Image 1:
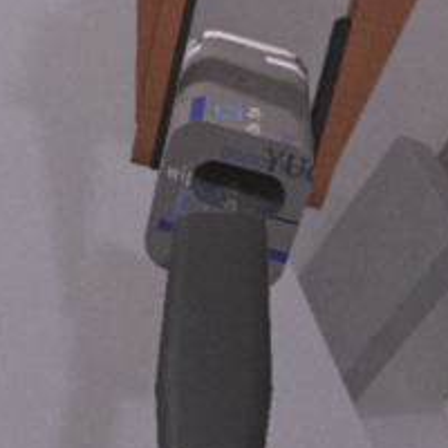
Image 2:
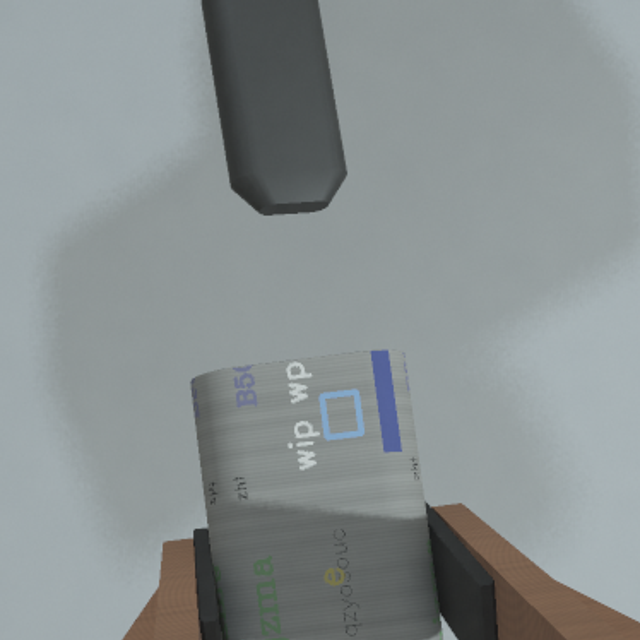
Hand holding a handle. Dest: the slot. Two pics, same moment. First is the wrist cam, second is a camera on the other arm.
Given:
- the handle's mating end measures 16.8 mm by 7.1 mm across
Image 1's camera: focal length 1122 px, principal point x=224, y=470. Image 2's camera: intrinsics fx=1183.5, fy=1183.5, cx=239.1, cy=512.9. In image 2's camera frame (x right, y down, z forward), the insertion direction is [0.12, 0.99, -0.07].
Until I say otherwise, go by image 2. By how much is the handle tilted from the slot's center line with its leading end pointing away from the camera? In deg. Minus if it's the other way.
-1
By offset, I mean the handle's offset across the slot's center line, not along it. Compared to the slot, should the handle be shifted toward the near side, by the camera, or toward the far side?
Toward the far side, 3 mm.
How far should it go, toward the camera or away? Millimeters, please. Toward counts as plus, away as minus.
-3 mm
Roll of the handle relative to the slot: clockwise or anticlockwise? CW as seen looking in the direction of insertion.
Anticlockwise
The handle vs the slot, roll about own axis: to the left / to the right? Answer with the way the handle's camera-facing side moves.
Right
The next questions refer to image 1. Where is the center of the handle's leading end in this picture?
x=220, y=222
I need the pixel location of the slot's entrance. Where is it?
x=238, y=189
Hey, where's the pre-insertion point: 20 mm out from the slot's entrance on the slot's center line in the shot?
x=234, y=234
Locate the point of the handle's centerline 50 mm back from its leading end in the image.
x=214, y=381
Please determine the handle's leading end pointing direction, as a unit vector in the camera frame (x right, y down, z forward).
[0.01, -0.63, 0.78]
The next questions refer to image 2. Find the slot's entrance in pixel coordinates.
x=289, y=376
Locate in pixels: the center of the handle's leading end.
x=293, y=208
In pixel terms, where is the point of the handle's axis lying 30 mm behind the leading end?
x=260, y=3
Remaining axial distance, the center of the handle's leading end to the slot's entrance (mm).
23 mm
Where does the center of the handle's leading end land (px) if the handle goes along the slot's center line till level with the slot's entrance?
x=314, y=369
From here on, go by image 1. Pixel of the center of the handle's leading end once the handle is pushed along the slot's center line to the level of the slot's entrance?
x=225, y=172
